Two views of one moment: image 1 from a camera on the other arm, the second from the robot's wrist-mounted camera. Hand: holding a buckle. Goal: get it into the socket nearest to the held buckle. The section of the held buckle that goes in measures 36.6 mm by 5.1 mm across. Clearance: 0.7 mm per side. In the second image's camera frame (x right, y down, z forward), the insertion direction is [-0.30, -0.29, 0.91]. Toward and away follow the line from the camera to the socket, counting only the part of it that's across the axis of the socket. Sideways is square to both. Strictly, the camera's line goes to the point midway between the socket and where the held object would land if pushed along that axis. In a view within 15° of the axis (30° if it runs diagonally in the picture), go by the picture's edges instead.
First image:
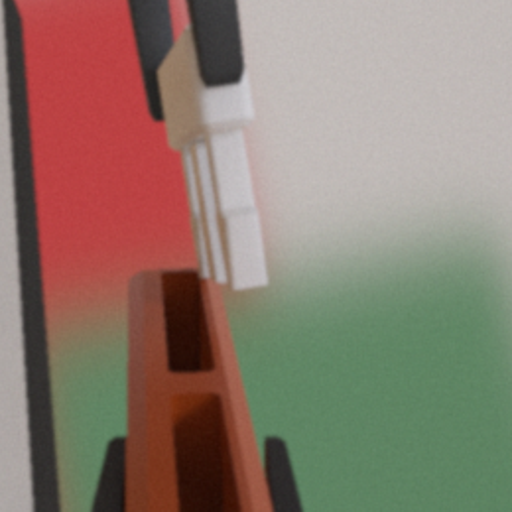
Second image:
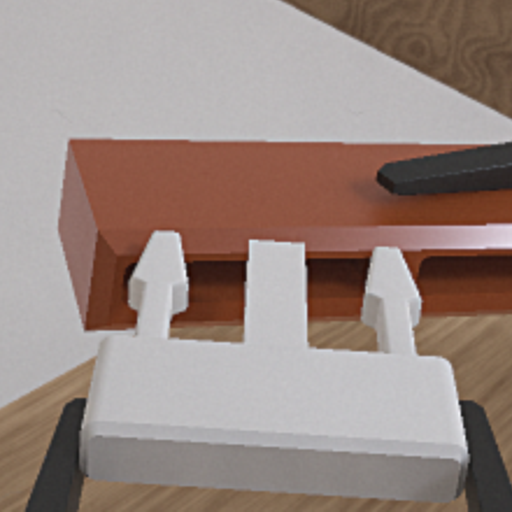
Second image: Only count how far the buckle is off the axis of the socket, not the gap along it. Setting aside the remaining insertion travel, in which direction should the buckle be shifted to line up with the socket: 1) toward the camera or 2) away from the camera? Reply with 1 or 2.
2
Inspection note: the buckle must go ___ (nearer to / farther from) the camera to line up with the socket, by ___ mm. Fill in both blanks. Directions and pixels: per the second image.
Farther from, 5.9 mm
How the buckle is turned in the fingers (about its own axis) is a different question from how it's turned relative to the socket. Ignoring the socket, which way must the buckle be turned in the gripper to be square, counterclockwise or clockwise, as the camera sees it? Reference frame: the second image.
It must be turned counterclockwise in the gripper.
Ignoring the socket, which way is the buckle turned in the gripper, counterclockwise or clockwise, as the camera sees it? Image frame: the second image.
It's turned clockwise in the gripper.
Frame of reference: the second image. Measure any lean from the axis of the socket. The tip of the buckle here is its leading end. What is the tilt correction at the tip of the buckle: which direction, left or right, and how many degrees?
Left, 18°
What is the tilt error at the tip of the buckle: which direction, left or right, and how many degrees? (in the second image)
Right, 18°
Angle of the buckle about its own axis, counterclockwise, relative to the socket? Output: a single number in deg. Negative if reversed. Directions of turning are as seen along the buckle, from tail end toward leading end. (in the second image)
5
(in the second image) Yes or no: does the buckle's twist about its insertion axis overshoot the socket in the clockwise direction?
No
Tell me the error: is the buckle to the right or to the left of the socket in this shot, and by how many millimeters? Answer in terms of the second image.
To the right, 3.7 millimeters
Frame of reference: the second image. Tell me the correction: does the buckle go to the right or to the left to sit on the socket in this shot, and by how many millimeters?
To the left, 3.7 millimeters
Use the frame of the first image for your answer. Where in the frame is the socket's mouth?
x=185, y=315
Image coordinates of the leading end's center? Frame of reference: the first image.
x=230, y=280
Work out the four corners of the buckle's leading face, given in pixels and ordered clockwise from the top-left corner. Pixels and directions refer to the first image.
x=199, y=277, x=228, y=272, x=268, y=284, x=232, y=290
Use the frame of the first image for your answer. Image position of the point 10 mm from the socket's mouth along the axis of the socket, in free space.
x=183, y=251
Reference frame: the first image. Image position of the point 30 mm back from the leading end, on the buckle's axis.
x=199, y=85
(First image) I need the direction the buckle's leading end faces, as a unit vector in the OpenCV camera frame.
[0.16, 0.98, -0.16]
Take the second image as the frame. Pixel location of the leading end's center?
x=275, y=255
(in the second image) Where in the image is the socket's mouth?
x=257, y=280
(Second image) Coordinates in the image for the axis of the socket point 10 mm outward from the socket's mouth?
x=279, y=321
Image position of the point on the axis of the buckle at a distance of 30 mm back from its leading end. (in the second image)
x=274, y=422
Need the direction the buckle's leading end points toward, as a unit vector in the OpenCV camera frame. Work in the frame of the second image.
[0.00, -0.37, 0.93]
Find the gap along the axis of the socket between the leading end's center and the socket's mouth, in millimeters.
5.2 mm
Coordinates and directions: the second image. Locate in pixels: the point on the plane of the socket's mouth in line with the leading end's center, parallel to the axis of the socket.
x=264, y=235
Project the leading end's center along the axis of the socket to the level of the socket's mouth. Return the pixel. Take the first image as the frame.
x=230, y=313
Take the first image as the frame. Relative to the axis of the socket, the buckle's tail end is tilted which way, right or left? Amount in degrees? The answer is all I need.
left, 8°
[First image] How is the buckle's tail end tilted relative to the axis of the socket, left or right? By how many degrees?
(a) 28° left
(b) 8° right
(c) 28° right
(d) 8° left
d
